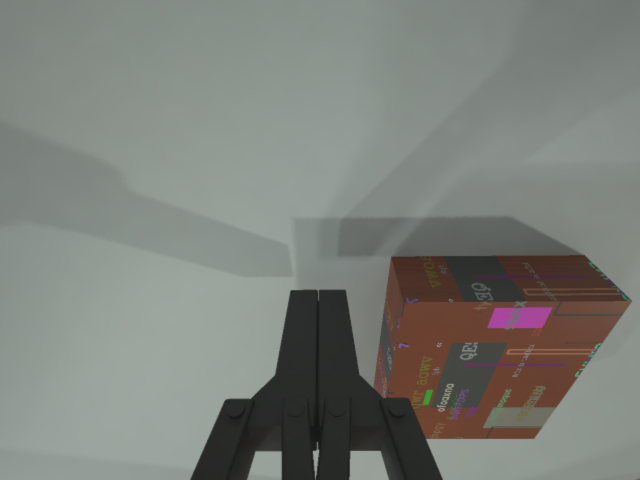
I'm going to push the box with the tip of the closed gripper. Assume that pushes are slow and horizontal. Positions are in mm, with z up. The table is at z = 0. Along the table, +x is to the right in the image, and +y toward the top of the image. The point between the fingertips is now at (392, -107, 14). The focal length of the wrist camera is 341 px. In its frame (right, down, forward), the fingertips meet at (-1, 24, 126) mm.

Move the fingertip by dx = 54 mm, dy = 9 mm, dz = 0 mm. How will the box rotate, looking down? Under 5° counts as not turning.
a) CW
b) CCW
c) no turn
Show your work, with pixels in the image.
The push goes from (318, 303) to (470, 285).
In the image, it goes mostly right.
The center of mass is at (470, 357).
The push's line passes above the center of mass.
Pushing right, above the center of mass, turns it clockwise.
Answer: a
